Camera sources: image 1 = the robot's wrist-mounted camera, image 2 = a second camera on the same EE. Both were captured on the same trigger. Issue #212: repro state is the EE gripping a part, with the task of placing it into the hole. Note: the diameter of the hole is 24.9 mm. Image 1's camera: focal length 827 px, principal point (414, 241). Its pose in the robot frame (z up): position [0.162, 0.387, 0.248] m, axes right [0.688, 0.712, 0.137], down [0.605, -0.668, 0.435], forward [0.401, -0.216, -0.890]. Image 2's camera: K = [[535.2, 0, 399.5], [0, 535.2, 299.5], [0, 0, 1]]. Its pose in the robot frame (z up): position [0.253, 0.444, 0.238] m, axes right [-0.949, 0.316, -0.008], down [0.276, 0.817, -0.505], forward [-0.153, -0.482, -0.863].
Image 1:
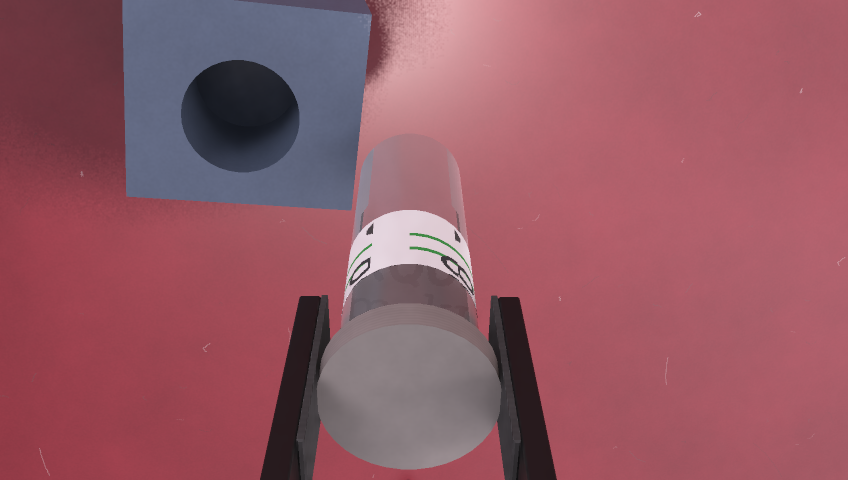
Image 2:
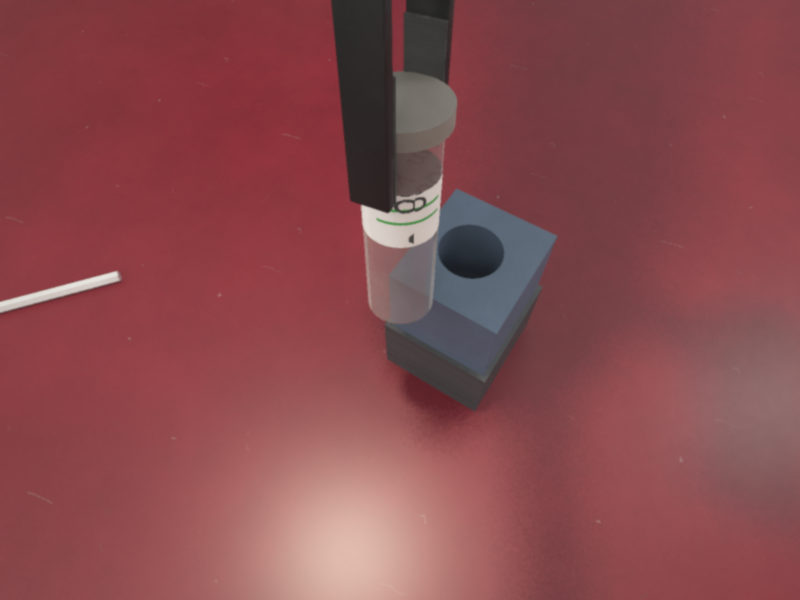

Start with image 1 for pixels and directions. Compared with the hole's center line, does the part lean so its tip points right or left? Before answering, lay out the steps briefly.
Tip at (410, 178)
50 mm back along its center line: (409, 307)
If it were straight, that would be at (451, 291)
The difference has a component of 42.2 px left
At about 6.12 px/mm, that's 42.2 / 6.12 = 6.9 mm
Its rear end leans asin(6.9 / 50) = 8° that way, so its tip points right
Answer: Right

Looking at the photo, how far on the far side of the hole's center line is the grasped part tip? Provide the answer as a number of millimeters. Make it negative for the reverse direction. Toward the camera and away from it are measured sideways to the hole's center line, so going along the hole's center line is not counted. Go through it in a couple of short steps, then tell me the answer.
Image 1: tip at (410, 178), hole at (241, 117)
Image 2: tip at (400, 300), hole at (470, 250)
Let g be the gap along the axis, d the offset away from image 1's camera, and s the offset to the right in image 1
s ≈ 34.3 mm
In image 1 it looks 6.0 mm out along the axis: 0.3 g + 0.91 d - 0.29 s = 6.0
In image 2 it looks -20.1 mm out along the axis: 0.59 g + 0.13 d - 0.8 s = -20.1
Solving: g = 9.3 mm, d = 14.5 mm
Answer: +14.5

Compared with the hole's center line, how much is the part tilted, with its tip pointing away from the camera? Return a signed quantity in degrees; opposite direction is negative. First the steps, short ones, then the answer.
Tip at (410, 178)
50 mm back along its center line: (409, 307)
If it were straight, that would be at (451, 291)
The difference has a component of 12.2 px away from the camera
At about 5.3 px/mm, that's 12.2 / 5.3 = 2.3 mm
Its rear end leans asin(2.3 / 50) = 3° that way, so its tip points towards the camera
Answer: -3
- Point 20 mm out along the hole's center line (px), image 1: (235, 149)
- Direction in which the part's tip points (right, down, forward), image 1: [0.00, -0.49, 0.87]
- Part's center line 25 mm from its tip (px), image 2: (400, 247)
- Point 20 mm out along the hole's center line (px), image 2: (477, 216)
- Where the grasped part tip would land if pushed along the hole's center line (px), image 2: (400, 313)
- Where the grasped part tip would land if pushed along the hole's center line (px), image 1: (404, 163)
